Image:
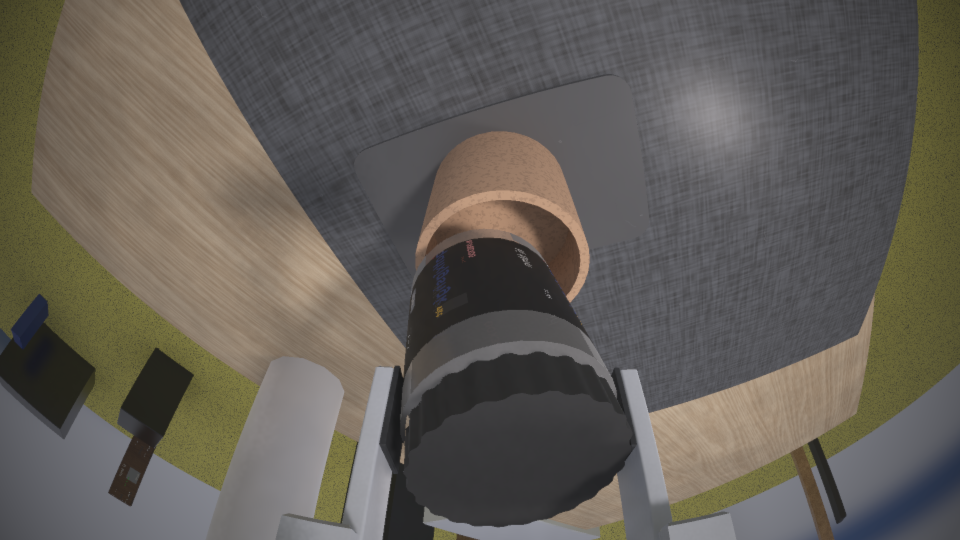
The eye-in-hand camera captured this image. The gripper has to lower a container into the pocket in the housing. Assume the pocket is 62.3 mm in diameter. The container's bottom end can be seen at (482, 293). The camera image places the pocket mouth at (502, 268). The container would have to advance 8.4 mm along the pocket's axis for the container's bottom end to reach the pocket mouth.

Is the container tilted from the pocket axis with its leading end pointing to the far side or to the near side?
Far side

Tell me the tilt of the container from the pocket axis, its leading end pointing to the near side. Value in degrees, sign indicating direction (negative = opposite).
-13

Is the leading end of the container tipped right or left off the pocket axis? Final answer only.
Left

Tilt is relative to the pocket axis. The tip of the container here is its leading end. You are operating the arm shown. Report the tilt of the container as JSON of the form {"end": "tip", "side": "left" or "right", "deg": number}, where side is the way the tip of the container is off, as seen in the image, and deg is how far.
{"end": "tip", "side": "left", "deg": 8}

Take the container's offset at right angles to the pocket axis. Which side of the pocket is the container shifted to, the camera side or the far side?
The far side, 5.4 mm.

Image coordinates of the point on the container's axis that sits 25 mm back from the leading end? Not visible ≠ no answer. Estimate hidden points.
(490, 329)

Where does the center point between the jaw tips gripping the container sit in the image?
(506, 387)

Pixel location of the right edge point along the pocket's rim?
(579, 268)

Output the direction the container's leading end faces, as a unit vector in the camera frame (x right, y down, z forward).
[-0.10, -0.43, 0.90]

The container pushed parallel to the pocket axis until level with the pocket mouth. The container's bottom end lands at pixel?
(482, 279)

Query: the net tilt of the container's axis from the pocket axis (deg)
15 degrees
